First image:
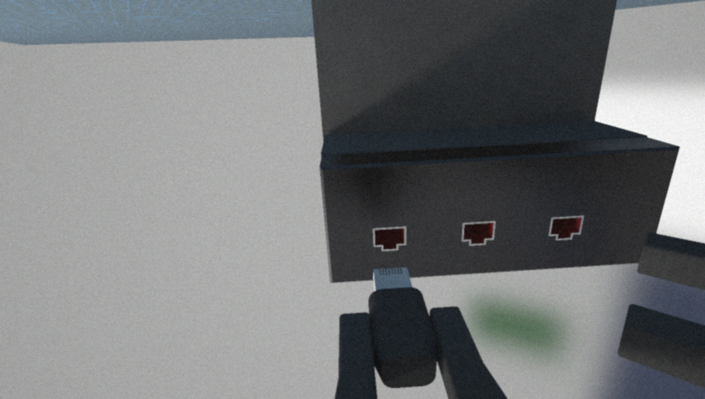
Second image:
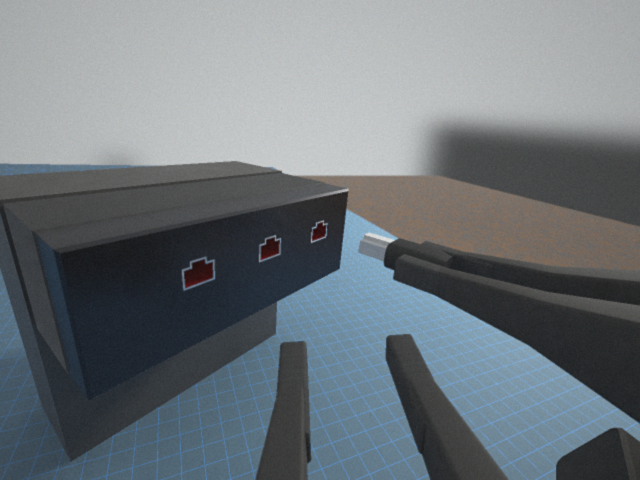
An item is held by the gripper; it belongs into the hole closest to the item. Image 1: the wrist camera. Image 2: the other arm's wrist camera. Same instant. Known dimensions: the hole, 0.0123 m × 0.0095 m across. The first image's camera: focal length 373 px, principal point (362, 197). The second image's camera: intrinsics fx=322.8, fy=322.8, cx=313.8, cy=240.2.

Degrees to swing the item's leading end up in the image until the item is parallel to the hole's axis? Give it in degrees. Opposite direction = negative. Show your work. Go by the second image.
Leading end at (364, 243)
10 mm back along its center line: (382, 249)
If it were straight, that would be at (382, 249)
The difference has a component of 0.1 px up in the image
At about 2.05 px/mm, that's 0.1 / 2.05 = 0.0 mm
Its tail end leans asin(0.0 / 10) = 0° that way
=> 0
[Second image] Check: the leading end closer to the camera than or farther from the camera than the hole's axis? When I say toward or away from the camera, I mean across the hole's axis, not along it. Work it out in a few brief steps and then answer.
The second image: leading end at (364, 243), hole at (319, 232)
The first image: leading end at (390, 276), hole at (389, 236)
Let g be the gap along the axis, d the offset away from the second image's camera, and s the offset downward in the second image
s ≈ -2.1 mm
In the second image it looks 23.6 mm out along the axis: 0.83 g + 0.56 d = 23.6
In the first image it looks -3.1 mm across the axis (right is positive): -0.83 d + 0.56 s = -3.1
Solving: g = 26.9 mm, d = 2.3 mm
=> farther
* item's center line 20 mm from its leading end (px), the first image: (397, 314)
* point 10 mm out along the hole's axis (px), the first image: (392, 248)
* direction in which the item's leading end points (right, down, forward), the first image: [-0.04, -0.37, 0.93]
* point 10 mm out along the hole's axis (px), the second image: (334, 237)
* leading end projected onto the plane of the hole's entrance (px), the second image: (322, 229)
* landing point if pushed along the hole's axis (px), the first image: (382, 239)
